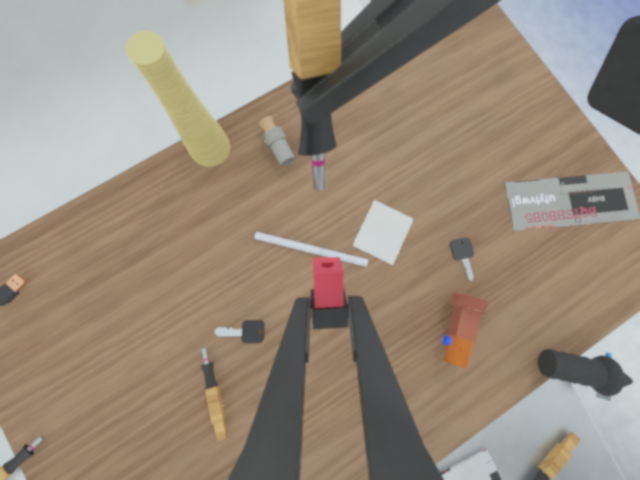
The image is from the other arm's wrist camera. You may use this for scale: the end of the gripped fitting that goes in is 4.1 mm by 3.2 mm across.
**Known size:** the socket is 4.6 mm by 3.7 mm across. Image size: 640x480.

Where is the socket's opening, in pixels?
(327, 264)
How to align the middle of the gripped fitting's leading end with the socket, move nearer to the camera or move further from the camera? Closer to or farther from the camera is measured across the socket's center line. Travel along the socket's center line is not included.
nearer
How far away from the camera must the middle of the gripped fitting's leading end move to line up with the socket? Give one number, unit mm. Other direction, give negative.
-2
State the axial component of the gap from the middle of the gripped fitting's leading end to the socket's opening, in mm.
28 mm
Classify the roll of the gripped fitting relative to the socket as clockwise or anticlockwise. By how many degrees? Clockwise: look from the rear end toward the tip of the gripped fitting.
Can't tell exactly from this view: probably between 6 degrees clockwise and 31 degrees anticlockwise. A closer look or another angle would help.
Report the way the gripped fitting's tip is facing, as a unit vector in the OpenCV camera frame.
[0.04, 0.68, 0.73]
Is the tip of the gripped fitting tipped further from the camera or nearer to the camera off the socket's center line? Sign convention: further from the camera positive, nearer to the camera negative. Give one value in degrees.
19
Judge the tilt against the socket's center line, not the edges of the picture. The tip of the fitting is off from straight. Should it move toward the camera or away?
toward
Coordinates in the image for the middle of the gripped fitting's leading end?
(319, 187)
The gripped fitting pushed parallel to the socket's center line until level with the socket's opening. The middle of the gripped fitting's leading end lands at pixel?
(322, 261)
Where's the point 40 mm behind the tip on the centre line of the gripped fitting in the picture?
(313, 49)
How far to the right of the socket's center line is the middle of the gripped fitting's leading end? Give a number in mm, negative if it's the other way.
-2
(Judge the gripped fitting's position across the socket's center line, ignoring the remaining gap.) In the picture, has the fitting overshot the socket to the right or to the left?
It has overshot to the left.
